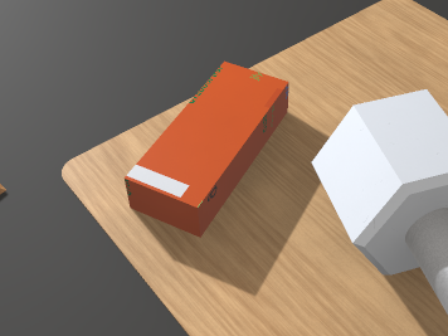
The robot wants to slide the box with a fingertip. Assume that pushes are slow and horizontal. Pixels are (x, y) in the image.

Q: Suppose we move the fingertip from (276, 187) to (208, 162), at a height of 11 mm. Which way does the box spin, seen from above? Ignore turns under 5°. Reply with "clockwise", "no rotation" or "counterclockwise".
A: clockwise

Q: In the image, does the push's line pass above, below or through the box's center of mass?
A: Below it

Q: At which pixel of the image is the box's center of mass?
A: (213, 141)

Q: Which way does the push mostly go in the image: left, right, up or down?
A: left
